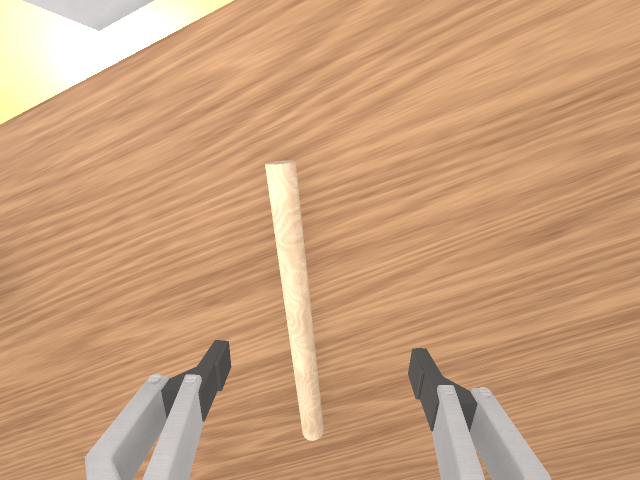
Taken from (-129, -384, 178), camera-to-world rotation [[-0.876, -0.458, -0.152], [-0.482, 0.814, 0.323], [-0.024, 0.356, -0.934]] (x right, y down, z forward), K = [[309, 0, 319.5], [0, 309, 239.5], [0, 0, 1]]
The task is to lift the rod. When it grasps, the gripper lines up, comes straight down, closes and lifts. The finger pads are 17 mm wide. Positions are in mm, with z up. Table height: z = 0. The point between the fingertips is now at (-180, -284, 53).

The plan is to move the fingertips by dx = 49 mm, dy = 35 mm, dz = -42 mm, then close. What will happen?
A finger hits the rod on the way in.
